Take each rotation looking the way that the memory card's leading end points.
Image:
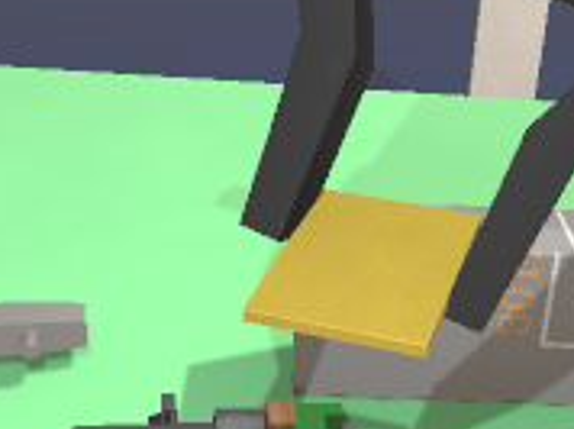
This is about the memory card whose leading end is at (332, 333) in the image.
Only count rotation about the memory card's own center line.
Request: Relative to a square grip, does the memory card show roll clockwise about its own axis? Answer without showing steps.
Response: Yes
